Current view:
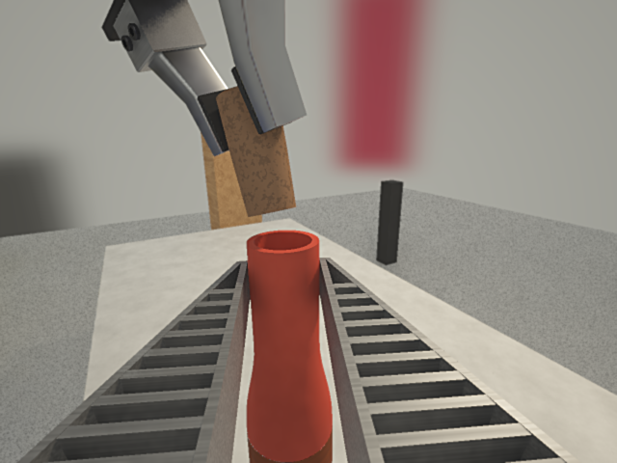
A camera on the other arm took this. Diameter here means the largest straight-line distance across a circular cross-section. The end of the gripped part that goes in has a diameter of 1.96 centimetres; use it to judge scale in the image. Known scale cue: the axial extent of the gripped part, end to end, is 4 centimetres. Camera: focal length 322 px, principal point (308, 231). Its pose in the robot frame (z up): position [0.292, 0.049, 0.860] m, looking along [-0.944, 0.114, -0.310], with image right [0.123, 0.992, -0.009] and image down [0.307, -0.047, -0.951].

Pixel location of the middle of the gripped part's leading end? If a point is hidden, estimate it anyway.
(272, 211)
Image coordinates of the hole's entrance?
(283, 240)
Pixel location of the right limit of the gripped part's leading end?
(296, 206)
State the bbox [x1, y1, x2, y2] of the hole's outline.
[253, 231, 312, 250]
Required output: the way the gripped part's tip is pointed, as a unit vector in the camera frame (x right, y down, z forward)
[0.20, 0.97, 0.10]
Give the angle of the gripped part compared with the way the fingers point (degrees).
15.4
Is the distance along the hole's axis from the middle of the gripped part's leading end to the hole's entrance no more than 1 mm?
No
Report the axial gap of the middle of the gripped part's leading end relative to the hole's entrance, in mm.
9.4
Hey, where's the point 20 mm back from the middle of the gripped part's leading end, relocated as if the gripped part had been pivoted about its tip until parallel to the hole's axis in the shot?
(269, 153)
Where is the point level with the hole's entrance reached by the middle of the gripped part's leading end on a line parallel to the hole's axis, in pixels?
(273, 237)
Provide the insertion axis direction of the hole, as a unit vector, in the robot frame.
[0.02, 0.00, -1.00]
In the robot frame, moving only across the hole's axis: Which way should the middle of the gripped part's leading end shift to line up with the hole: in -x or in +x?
+x
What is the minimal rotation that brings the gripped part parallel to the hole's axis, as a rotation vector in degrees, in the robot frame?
[-10, 12, 0]
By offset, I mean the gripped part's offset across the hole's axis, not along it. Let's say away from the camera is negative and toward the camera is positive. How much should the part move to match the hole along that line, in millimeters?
+3.9 mm
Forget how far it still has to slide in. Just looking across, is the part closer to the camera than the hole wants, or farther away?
farther away
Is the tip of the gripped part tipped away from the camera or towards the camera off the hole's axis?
Towards
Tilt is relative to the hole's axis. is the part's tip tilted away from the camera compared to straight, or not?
no
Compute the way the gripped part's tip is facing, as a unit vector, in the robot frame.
[0.23, 0.17, -0.96]
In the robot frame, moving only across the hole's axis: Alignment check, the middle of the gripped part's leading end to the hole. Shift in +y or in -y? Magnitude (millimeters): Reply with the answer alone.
3.3 mm +y
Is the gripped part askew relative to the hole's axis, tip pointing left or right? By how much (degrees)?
9.7 degrees right
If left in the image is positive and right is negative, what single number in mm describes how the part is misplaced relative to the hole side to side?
+3.4 mm
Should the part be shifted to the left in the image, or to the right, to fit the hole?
It should be shifted to the right.
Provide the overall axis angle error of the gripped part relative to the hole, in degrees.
15.2
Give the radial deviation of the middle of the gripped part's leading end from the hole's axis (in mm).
5.2
